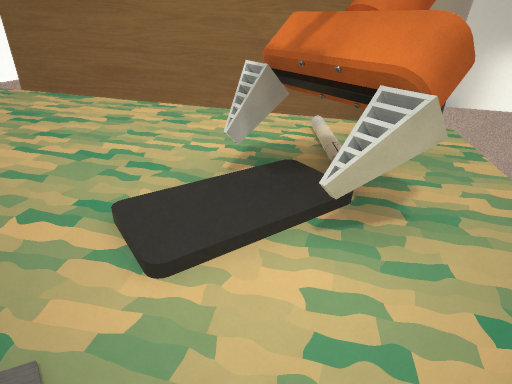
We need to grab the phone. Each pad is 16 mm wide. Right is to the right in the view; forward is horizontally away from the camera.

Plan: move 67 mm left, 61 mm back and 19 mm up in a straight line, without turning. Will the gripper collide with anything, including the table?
No
